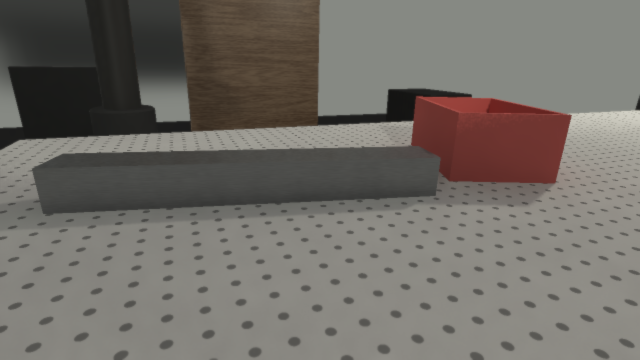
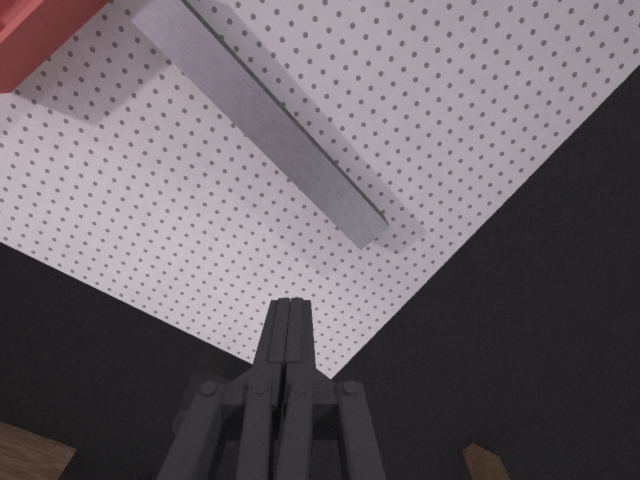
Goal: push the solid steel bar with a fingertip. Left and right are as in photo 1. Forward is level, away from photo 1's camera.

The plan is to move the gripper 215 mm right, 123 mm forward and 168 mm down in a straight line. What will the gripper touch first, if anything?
The tray
